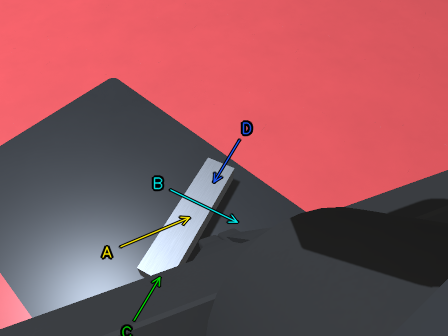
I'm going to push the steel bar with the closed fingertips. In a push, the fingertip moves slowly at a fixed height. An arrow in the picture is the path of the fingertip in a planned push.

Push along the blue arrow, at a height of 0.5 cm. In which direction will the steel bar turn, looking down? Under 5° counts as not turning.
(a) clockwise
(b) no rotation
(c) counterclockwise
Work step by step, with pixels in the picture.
The push goes from [239, 140] to [214, 182].
In the picture, it goes mostly down.
The center of mass is at [190, 218].
The push's line passes through the center of mass.
Pushing down, through the center of mass, slides it with almost no turn.
Answer: b
